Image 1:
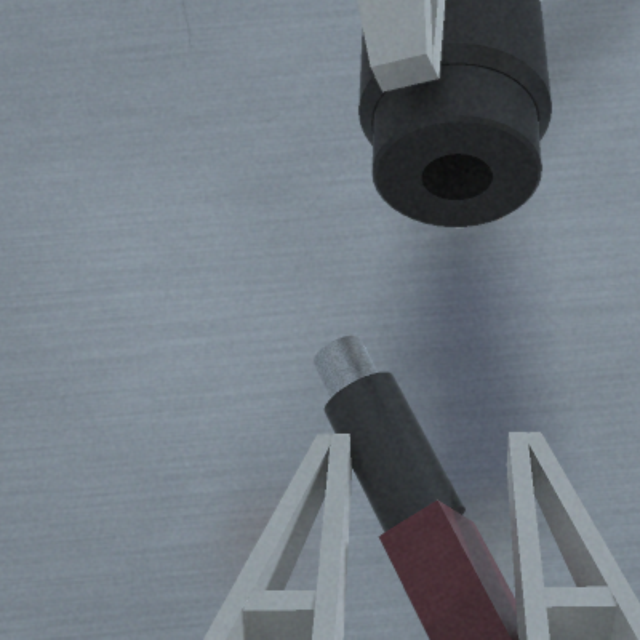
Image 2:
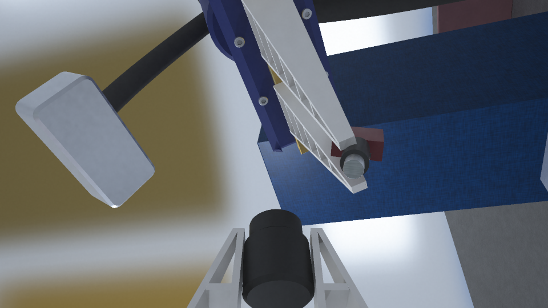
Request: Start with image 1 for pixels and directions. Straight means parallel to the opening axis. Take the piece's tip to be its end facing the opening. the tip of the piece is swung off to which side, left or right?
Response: left

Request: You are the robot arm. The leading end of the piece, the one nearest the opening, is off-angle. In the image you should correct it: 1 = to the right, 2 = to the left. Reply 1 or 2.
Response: 1

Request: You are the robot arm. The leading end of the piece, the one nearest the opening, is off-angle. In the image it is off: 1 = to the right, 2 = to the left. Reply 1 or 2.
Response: 2

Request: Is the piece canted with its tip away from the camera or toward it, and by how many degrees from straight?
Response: Tip toward the camera, 7°

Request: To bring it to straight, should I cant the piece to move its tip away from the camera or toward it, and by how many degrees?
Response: Tip away from the camera, 7°

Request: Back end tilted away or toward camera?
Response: away

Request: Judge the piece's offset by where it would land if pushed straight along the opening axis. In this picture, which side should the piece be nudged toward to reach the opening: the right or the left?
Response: It should be nudged toward the right.

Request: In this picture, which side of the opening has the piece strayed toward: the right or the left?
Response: It has strayed toward the left.

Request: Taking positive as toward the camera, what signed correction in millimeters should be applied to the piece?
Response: +28 mm

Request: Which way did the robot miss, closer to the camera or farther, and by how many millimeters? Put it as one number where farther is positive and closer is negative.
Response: +28 mm

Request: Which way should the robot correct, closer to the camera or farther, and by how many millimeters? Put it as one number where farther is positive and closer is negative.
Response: -28 mm
